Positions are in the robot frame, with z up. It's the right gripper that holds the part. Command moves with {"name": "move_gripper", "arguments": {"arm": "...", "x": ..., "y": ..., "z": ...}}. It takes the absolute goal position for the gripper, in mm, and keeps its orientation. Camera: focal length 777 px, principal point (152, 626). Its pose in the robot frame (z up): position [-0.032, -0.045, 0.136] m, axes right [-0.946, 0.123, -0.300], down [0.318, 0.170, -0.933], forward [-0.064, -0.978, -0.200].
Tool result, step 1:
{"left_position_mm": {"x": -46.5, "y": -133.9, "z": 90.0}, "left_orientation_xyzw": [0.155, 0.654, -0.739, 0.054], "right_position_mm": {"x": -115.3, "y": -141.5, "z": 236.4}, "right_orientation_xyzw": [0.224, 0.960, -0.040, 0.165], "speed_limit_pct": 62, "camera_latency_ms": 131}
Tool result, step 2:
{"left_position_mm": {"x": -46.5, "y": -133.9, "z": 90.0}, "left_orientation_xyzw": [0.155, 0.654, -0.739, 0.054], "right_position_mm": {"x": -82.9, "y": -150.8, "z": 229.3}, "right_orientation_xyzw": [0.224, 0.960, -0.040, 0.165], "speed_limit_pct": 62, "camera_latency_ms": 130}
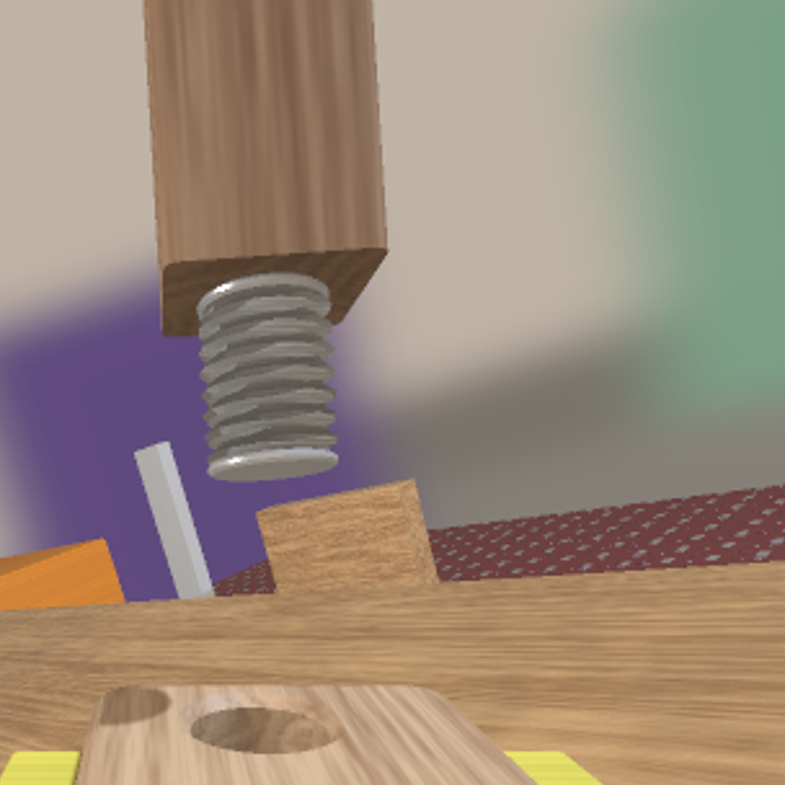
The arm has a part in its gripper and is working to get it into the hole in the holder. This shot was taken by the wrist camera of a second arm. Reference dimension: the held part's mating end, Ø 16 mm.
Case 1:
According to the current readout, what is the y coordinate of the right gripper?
-150.8
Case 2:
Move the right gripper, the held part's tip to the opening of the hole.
{"name": "move_gripper", "arguments": {"arm": "right", "x": -72.8, "y": -150.6, "z": 200.4}}
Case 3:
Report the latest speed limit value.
62%
